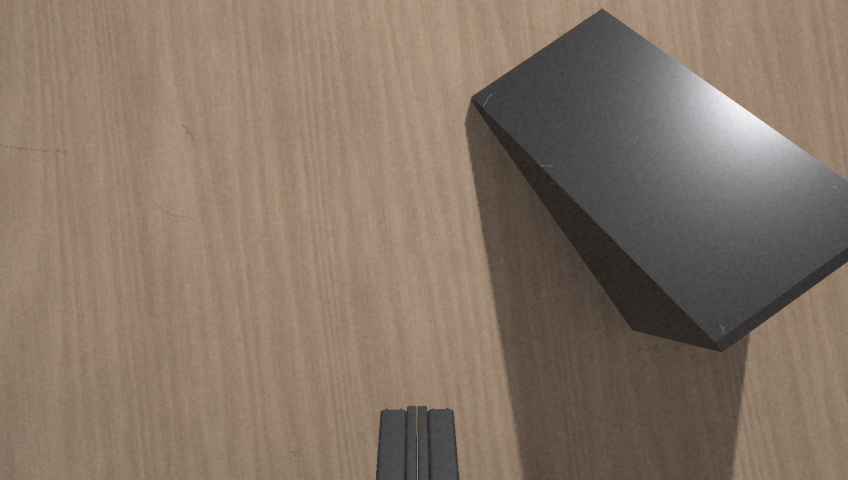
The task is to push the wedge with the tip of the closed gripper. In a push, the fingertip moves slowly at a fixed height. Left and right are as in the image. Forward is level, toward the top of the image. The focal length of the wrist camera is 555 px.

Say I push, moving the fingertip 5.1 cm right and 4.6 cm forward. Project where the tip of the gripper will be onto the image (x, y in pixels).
(664, 198)

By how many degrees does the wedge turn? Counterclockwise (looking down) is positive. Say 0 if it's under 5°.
0
